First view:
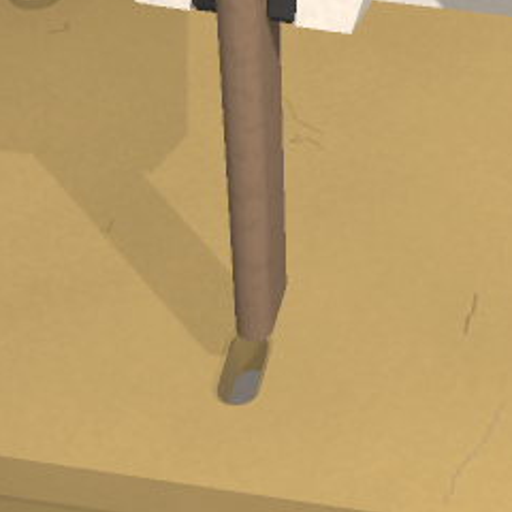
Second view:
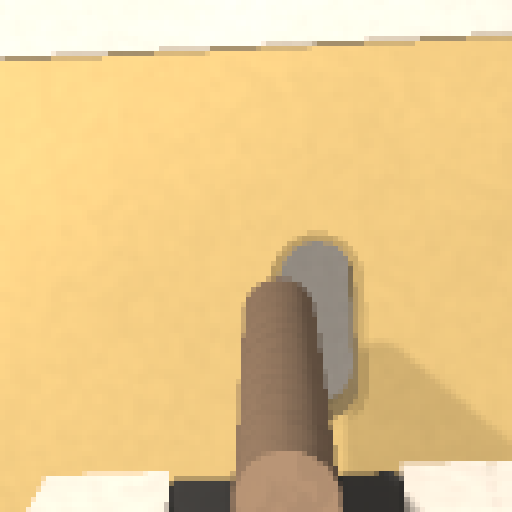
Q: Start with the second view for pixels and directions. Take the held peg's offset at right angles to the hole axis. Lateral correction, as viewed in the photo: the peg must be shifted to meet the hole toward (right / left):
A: Right

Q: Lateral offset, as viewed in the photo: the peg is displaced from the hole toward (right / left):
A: Left
